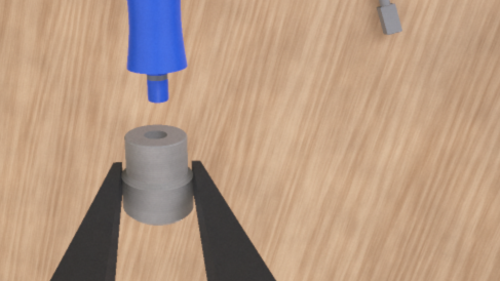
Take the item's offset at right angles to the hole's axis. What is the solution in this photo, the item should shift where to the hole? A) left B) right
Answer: A
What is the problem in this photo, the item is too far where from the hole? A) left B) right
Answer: B
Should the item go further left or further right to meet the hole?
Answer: left
